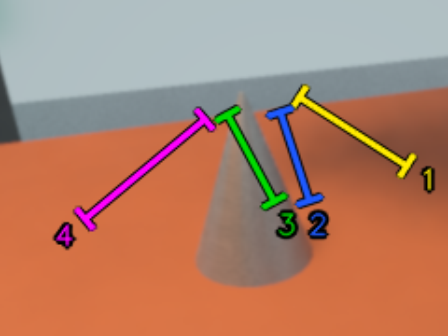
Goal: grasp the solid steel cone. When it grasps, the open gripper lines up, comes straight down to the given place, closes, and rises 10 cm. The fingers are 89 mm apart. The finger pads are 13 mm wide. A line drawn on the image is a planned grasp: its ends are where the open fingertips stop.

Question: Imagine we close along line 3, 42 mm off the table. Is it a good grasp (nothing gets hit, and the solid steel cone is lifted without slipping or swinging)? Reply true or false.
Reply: true
